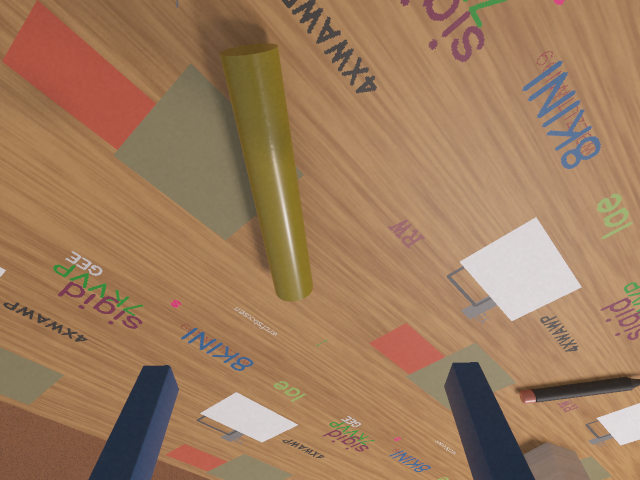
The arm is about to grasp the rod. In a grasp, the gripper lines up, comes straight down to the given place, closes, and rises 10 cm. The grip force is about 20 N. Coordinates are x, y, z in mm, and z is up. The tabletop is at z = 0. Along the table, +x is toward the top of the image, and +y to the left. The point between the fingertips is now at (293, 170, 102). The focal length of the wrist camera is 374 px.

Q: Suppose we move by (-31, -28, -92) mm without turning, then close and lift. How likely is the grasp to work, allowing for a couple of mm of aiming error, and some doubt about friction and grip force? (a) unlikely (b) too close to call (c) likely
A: a

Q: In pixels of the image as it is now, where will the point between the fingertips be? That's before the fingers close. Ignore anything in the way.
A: (366, 253)

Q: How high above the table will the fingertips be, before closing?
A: 9 mm
